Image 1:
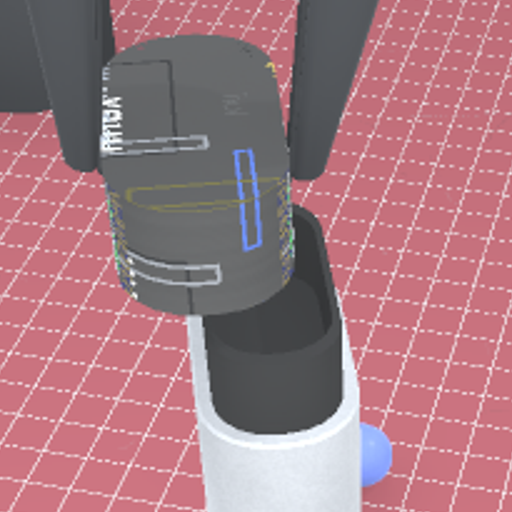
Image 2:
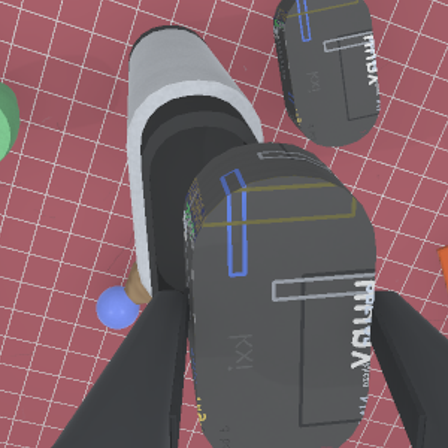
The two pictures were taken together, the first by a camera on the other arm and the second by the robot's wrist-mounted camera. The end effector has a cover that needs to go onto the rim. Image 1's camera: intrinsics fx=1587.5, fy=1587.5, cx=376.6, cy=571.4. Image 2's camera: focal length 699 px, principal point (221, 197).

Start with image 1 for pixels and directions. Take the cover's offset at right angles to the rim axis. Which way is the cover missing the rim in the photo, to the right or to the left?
It's missing it to the left.
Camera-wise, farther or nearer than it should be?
Farther
